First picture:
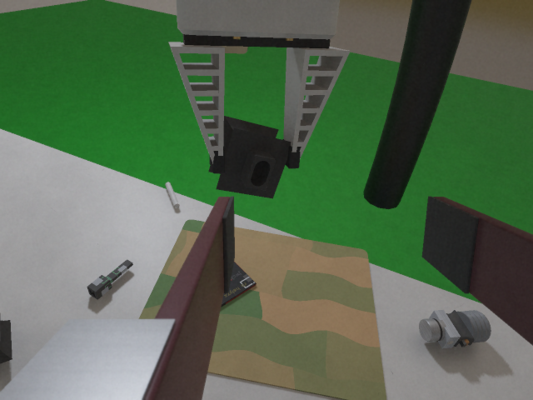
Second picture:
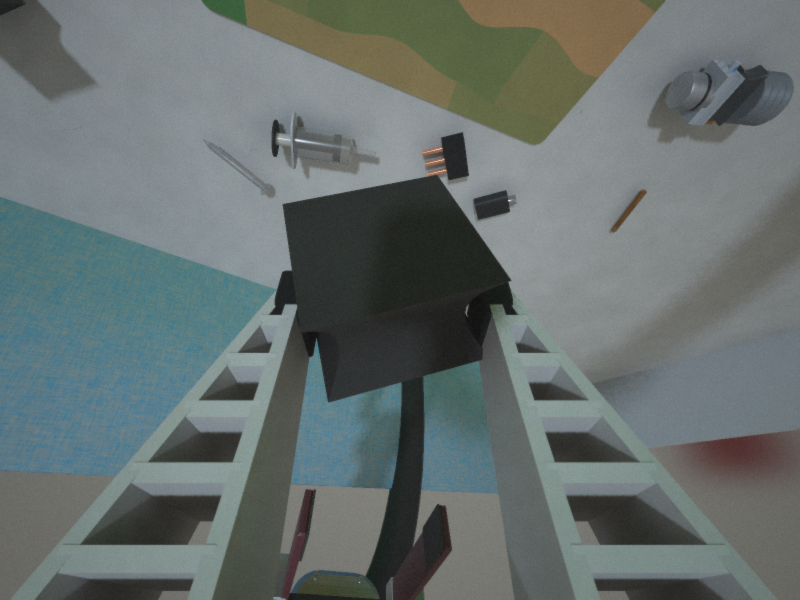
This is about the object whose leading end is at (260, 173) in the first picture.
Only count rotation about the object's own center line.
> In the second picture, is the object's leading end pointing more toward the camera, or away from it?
away

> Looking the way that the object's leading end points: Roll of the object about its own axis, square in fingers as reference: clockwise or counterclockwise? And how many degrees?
16.0° counterclockwise
